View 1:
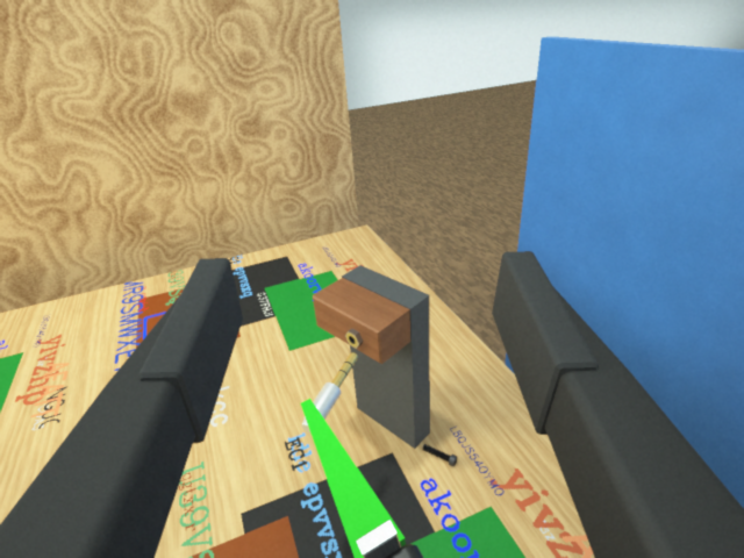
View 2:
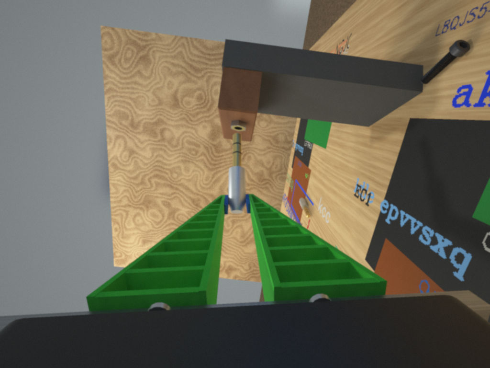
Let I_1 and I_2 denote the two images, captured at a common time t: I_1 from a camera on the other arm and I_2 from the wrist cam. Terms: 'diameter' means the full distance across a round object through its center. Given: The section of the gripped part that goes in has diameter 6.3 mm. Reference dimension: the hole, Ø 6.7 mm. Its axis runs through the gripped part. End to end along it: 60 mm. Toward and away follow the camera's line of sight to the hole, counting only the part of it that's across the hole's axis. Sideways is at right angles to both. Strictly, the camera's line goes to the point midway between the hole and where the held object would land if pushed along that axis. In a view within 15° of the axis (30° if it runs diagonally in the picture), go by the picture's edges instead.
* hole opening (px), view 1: (352, 340)
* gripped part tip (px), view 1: (354, 355)
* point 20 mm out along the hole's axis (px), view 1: (331, 355)
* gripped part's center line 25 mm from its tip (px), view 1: (336, 383)
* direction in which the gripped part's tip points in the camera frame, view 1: [0.43, -0.58, 0.69]
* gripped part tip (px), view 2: (237, 134)
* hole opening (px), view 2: (238, 128)
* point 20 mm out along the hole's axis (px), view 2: (235, 152)
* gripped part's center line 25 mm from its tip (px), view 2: (237, 163)
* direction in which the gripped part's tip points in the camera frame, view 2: [-0.01, -0.91, 0.41]
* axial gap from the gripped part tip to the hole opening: 0.0097 m
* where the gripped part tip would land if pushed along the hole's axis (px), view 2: (238, 122)
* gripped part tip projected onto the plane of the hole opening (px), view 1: (364, 347)
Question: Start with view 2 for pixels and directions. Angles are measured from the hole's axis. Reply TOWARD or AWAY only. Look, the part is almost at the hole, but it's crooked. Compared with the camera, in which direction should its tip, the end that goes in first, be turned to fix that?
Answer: TOWARD
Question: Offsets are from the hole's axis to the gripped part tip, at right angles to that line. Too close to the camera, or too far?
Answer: Too close.
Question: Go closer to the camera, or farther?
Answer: Farther.
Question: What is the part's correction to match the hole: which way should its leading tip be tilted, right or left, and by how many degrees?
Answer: Right, 6 degrees
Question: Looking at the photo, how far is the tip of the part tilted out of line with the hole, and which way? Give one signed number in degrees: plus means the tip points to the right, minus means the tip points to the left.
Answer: -6°
